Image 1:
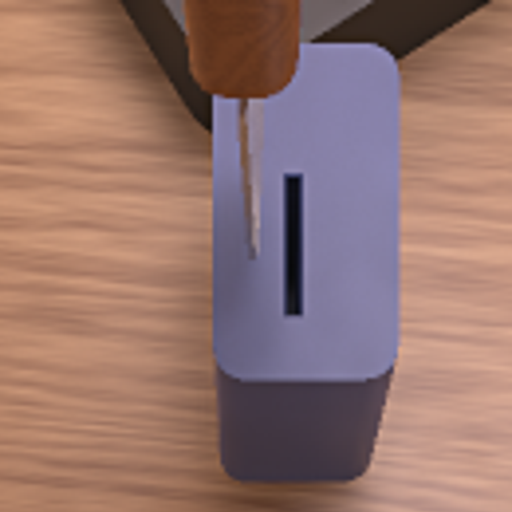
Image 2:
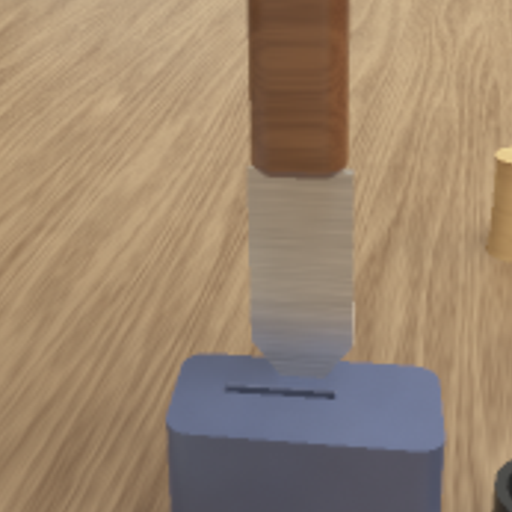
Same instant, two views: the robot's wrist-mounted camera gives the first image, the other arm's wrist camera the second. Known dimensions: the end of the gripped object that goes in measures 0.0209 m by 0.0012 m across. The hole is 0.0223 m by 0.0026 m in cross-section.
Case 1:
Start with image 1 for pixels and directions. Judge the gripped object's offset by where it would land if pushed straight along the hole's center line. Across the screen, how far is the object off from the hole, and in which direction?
6.0 mm to the left
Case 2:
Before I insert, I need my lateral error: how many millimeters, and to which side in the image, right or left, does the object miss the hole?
6.0 mm, left
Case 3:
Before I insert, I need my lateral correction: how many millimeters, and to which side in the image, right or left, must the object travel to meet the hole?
6.0 mm, right
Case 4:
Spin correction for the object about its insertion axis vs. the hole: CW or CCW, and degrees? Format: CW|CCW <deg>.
CCW 3
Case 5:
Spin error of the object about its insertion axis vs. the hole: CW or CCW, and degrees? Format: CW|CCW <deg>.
CW 3
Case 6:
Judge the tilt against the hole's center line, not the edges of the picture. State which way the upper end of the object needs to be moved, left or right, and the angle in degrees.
Right, 2 degrees
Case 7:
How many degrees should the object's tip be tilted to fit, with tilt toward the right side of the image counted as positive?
-2°
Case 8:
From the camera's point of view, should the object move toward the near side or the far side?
Toward the near side.
